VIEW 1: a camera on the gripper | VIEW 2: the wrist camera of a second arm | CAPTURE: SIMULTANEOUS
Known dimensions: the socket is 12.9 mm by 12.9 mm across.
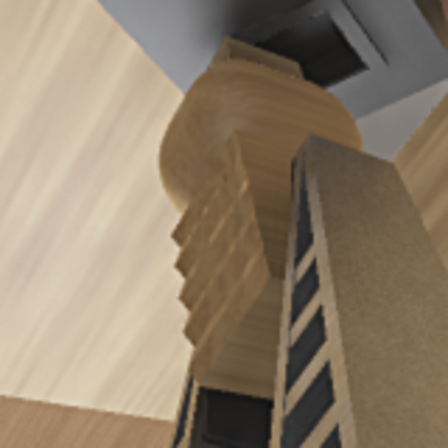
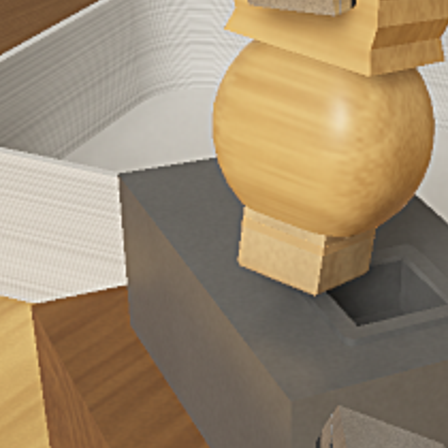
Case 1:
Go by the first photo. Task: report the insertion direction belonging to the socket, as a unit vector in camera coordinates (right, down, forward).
[-0.16, -0.66, 0.73]
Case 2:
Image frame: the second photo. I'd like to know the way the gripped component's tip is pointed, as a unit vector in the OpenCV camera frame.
[-0.19, 0.90, 0.40]
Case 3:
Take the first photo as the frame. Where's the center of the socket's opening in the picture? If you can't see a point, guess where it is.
[309, 58]
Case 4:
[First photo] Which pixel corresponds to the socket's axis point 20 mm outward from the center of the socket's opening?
[319, 154]
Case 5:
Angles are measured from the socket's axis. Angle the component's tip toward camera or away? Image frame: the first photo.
toward
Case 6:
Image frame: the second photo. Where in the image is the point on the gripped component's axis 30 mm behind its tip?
[338, 37]
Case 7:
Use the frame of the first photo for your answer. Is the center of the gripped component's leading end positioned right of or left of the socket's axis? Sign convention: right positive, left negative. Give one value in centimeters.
-1.00
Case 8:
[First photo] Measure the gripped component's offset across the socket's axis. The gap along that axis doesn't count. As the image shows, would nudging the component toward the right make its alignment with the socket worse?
No
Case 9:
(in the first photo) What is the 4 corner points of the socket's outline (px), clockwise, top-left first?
[249, 48], [326, 12], [366, 67], [293, 101]
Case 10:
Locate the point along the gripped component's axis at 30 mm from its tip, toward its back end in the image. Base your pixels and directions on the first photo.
[276, 209]
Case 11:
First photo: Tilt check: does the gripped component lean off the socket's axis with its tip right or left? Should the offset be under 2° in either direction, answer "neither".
left
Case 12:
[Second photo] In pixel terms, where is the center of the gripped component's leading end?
[303, 269]
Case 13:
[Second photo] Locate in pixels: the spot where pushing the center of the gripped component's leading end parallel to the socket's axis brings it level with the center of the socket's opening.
[303, 288]
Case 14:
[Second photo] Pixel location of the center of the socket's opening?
[381, 288]
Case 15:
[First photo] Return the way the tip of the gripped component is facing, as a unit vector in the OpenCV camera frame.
[-0.29, -0.53, 0.80]
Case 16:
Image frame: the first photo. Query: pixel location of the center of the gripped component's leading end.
[242, 79]
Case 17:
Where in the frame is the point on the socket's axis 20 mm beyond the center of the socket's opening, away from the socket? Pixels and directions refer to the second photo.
[387, 148]
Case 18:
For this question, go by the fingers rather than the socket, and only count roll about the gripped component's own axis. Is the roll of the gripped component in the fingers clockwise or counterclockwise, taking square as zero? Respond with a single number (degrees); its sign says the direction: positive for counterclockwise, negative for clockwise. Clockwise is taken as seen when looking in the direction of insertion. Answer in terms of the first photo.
-3.9
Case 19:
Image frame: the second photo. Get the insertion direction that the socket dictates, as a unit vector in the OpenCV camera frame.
[-0.08, 0.83, 0.55]
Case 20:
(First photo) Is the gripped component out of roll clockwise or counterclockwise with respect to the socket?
counterclockwise
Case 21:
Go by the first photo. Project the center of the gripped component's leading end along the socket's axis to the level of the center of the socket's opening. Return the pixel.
[242, 66]
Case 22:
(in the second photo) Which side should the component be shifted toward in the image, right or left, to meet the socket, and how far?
Right, 10.0 mm
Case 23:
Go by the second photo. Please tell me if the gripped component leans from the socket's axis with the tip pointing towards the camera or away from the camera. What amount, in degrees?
towards, 8.5°
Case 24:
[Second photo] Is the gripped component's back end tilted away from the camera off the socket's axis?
yes
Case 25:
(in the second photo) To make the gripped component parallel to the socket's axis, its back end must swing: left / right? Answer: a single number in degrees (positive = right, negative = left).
-7.5
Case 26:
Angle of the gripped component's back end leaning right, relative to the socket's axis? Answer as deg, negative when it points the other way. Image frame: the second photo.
+7.5
